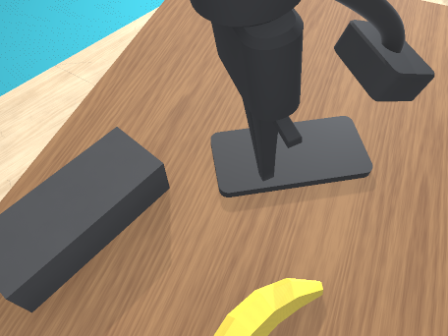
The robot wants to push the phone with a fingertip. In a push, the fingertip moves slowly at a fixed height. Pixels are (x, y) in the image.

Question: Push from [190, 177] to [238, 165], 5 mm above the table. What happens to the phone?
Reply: It slides along with almost no turn.

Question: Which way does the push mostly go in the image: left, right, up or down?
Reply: right
